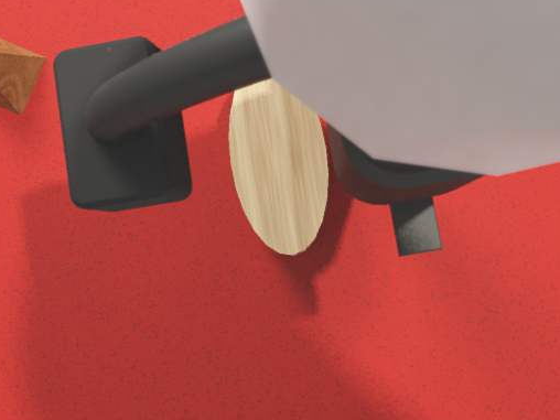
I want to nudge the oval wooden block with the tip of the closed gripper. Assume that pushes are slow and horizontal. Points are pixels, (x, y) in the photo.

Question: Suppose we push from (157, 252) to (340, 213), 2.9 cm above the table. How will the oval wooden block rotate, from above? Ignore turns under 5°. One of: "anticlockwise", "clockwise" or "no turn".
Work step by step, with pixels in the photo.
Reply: In the photo, it goes mostly right.
The center of mass is at (279, 161). Projected to the push's height, it's at (278, 157).
The push's line passes below the center of mass.
Pushing right, below the center of mass, turns it counterclockwise.
Answer: anticlockwise
